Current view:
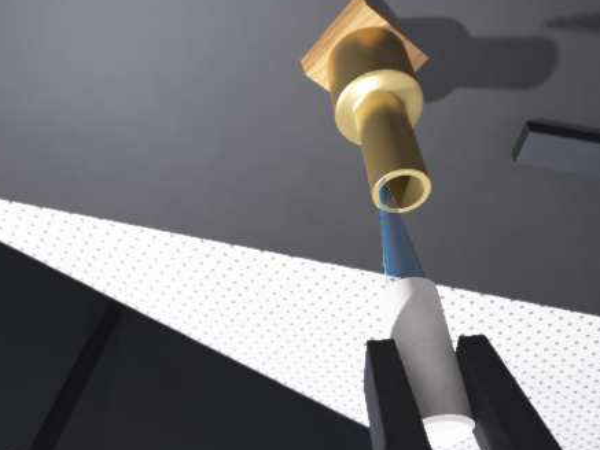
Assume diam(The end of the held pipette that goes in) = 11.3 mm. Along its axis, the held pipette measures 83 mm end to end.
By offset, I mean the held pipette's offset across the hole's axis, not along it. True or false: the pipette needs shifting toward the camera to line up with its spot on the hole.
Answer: False
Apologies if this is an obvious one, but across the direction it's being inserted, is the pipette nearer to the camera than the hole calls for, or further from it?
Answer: nearer
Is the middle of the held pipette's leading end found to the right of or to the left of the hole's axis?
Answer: Left
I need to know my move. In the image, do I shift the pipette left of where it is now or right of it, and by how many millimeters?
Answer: Right of it, 5.1 mm
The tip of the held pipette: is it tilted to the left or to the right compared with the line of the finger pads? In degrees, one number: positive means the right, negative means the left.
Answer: +0.9
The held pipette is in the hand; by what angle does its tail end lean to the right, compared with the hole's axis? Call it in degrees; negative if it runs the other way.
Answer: -0.6
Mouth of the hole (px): (401, 192)
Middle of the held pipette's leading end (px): (381, 179)
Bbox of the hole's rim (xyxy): [379, 174, 424, 208]
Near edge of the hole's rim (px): (397, 176)
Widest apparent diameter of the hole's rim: 46 px
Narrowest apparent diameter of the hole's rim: 32 px
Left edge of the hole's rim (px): (379, 198)
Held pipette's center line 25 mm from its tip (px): (395, 237)
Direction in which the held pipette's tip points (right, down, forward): [-0.04, -0.76, 0.65]
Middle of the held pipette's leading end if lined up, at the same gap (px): (406, 209)
